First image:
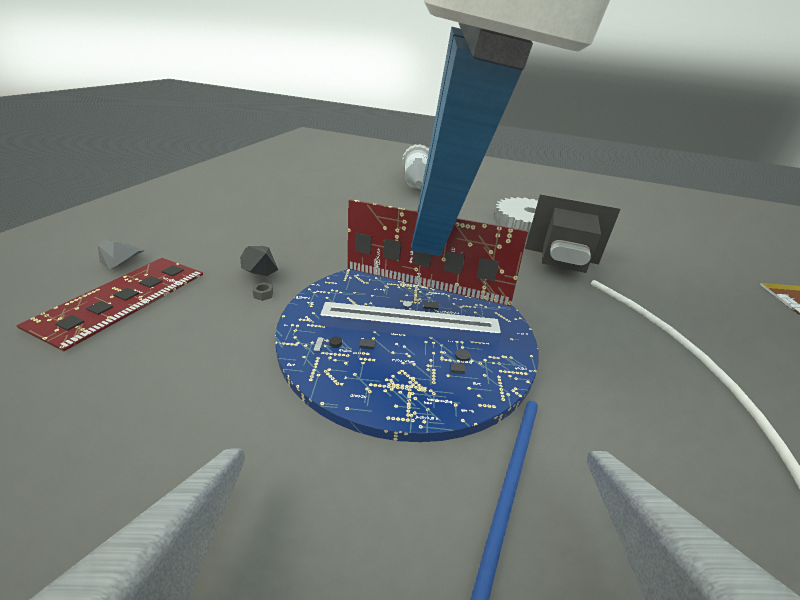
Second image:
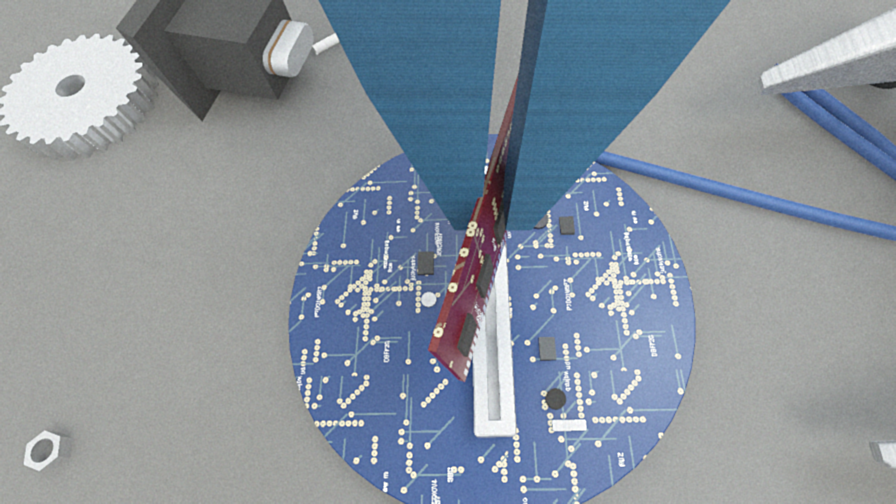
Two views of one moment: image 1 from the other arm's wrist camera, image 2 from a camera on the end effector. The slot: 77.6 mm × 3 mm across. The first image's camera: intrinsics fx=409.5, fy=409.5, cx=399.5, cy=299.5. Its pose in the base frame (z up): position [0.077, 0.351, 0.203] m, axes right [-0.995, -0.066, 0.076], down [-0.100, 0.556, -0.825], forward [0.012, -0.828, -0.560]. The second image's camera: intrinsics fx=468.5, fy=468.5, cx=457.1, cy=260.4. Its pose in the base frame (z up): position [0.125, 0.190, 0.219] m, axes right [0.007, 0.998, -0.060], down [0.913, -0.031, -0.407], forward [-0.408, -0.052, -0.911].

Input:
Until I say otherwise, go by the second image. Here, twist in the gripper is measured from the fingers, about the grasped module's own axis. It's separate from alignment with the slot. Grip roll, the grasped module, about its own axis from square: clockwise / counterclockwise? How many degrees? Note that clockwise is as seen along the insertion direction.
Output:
clockwise, 17°
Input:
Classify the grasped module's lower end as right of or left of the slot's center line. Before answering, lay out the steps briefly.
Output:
Lower end at (503, 240), slot at (489, 283)
Gap along the axis ≈ 20.2 mm
Pushed straight in, it lands at (501, 269)
Its miss has a component of 10.9 px right
Scale that way ≈ 3.32 px/mm
Offset = 10.9 / 3.32 = 3.3 mm
=> right
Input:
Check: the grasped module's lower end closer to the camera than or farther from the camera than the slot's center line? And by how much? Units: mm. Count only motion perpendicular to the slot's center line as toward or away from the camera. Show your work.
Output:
The second image: lower end at (503, 240), slot at (489, 283)
The first image: lower end at (424, 285), slot at (410, 316)
Let g be the gap along the axis, d the offset away from the second image's camera, and s the offset to the right in the second image
s ≈ 3.3 mm
In the second image it looks 11.6 mm out along the axis: 0.36 g + 0.93 d - 0.03 s = 11.6
In the first image it looks 14.2 mm out along the axis: 0.81 g - 0.03 d - 0.59 s = 14.2
Solving: g = 20.1 mm, d = 4.8 mm
=> farther, 4.8 mm
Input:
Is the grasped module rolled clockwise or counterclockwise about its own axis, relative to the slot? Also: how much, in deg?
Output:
clockwise, 18°
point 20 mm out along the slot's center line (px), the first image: (414, 281)
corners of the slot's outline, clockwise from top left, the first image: (331, 306), (490, 322), (491, 326), (330, 310)
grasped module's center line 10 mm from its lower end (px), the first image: (427, 265)
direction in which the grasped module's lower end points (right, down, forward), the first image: [-0.07, 0.88, 0.47]
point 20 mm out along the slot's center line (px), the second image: (490, 256)
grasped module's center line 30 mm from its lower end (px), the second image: (491, 177)
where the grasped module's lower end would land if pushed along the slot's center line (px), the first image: (419, 322)
